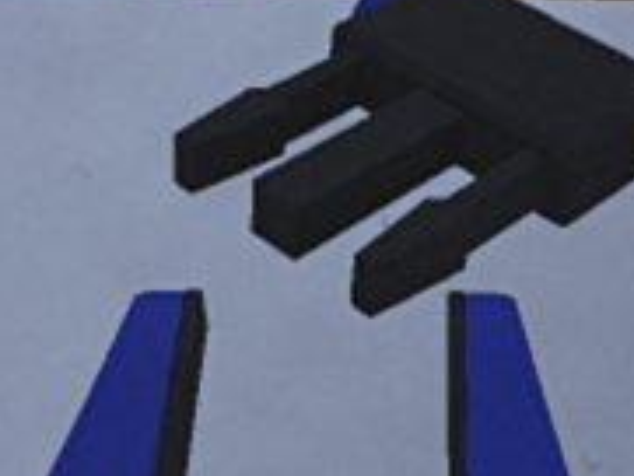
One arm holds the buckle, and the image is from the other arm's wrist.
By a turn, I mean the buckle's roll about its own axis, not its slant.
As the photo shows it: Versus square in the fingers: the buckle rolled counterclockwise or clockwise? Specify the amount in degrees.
4° clockwise
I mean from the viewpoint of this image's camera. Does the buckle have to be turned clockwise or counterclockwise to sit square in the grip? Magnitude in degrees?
4° counterclockwise
